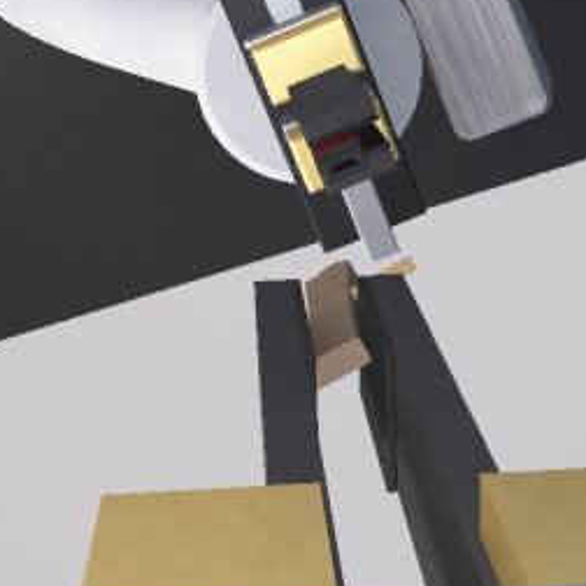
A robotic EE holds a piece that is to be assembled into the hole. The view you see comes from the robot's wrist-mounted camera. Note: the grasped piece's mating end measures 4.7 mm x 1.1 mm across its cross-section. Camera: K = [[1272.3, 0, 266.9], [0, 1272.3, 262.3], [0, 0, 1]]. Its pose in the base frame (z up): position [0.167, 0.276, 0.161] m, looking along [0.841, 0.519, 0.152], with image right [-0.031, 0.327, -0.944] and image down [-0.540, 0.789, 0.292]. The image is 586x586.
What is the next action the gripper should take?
Tilt the piece's rear end 3 degrees right, pivoting on its tip. Twist it 8 degrees clockwise, as seen from its rear end. Shift the piece 6.3 mm right and 5.2 mm up in the image. Then slide it straight in.
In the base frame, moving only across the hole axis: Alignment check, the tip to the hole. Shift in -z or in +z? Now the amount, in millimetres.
7.6 mm -z
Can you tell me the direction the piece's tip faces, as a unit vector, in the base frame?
[0.94, 0.33, 0.05]
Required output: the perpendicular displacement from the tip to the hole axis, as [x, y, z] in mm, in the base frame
[1.6, -2.5, -7.6]
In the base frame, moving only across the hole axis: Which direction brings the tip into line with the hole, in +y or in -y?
-y
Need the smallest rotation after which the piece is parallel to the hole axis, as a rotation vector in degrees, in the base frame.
[1, -2, -1]
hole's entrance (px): (344, 164)
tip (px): (330, 269)
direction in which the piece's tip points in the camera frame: [0.03, -0.23, 0.97]
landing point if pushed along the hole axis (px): (308, 193)
